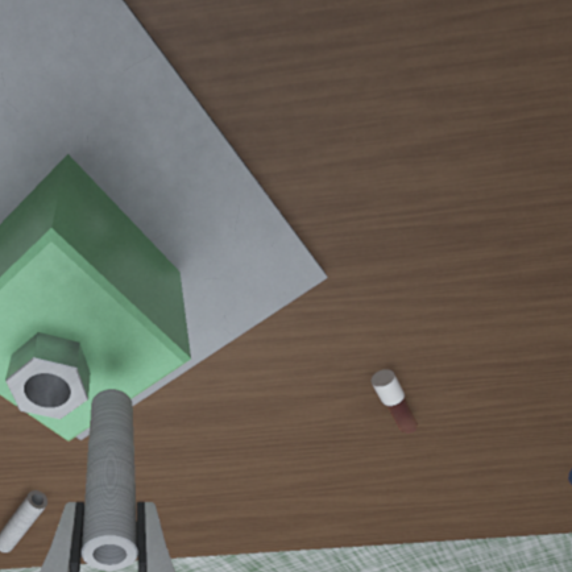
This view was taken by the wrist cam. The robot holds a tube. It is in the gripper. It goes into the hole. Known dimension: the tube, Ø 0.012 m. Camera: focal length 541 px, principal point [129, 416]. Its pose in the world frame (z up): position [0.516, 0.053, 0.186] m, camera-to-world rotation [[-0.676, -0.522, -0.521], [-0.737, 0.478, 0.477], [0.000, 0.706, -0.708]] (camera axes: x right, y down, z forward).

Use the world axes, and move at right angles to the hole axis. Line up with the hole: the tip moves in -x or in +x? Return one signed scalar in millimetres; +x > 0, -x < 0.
+14.7

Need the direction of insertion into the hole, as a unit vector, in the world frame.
[0.00, 0.00, -1.00]

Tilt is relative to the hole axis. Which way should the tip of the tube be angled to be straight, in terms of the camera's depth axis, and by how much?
Toward the camera, 6°

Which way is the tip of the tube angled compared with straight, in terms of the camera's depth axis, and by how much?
Away from the camera, 6°

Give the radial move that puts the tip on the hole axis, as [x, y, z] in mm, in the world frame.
[14.7, 11.6, 0.0]

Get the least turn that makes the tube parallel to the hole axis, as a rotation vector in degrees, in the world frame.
[-5, -4, 0]
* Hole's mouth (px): [47, 391]
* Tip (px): [111, 405]
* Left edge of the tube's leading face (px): [91, 403]
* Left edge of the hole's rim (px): [23, 388]
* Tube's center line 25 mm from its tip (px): [110, 466]
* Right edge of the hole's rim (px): [71, 393]
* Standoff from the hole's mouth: 2.9 mm
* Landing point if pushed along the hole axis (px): [112, 398]
